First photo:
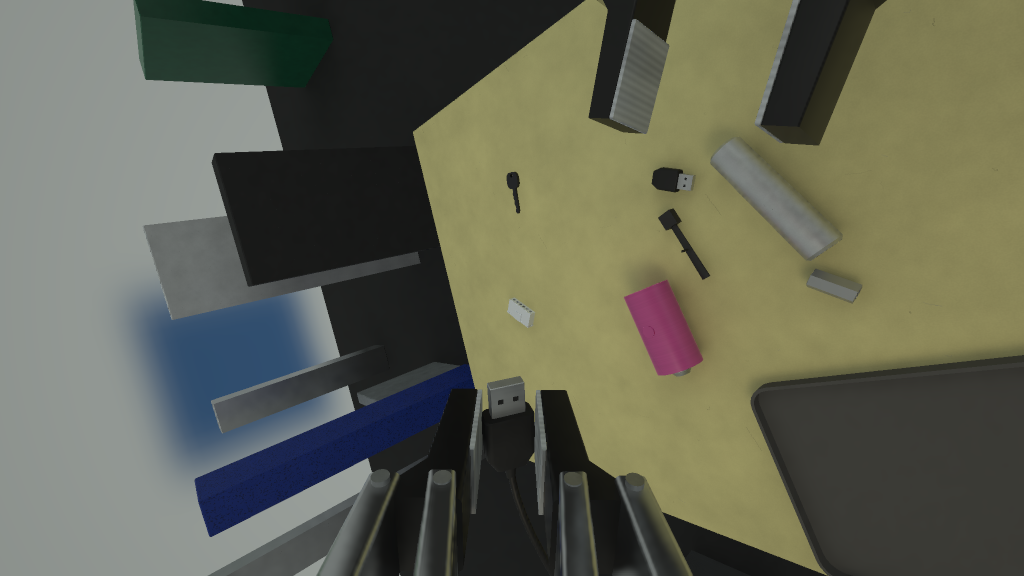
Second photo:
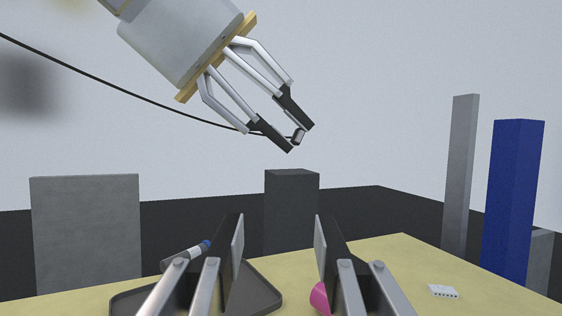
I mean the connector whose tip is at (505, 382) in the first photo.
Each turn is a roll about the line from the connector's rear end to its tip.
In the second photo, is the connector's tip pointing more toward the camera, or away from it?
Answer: Toward
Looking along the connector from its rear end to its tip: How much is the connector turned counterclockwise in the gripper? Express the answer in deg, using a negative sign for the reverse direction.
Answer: -18
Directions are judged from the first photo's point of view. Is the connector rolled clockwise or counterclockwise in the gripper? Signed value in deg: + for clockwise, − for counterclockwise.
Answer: -18
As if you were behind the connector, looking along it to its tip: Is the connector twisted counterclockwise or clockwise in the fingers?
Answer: Clockwise
